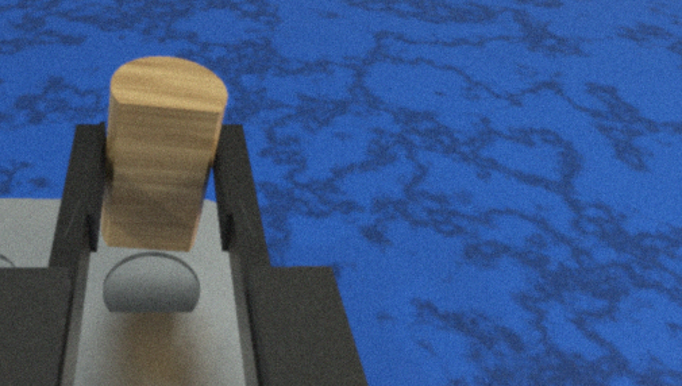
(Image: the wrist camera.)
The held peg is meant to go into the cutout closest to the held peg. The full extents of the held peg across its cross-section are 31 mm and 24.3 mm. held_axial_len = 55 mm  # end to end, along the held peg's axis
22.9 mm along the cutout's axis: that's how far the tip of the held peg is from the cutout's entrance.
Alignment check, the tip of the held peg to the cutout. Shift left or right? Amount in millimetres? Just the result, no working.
right, 1 mm
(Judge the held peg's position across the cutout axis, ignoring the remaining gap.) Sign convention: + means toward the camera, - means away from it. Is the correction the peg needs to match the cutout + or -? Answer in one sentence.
The correction is +.
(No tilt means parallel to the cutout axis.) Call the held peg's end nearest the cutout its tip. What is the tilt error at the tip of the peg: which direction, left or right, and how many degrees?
Left, 6°
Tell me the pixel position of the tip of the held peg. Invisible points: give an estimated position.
(149,227)
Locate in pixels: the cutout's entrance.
(151,288)
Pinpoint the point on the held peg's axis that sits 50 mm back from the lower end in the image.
(167,104)
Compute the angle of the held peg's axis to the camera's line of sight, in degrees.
42°
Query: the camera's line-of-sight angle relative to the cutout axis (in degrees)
40°
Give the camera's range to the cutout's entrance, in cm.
20.2 cm
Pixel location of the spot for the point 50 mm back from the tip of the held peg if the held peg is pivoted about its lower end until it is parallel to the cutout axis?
(147,95)
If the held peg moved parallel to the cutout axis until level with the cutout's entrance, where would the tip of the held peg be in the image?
(149,275)
